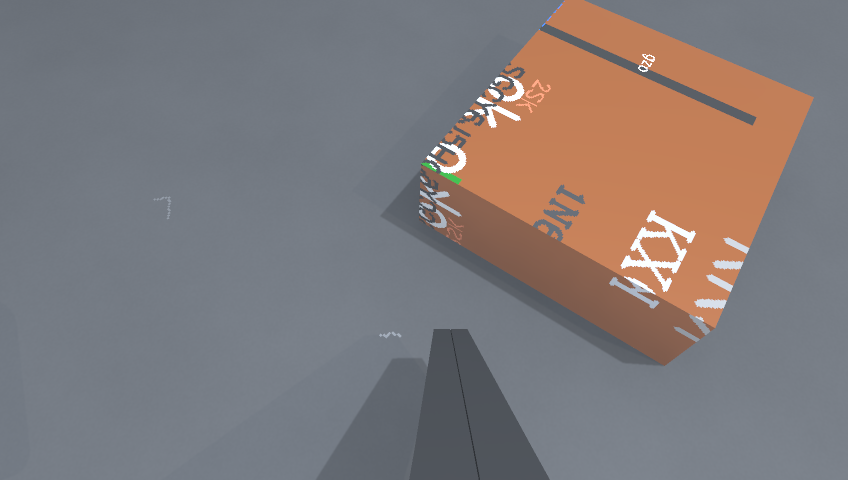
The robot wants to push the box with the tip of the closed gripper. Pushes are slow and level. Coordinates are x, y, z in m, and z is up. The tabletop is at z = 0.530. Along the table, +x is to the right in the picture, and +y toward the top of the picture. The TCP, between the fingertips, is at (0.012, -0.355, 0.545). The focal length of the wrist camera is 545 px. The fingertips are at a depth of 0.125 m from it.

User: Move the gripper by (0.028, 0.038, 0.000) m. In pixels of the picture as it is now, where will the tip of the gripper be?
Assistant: (551, 218)

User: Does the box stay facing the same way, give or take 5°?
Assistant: Yes
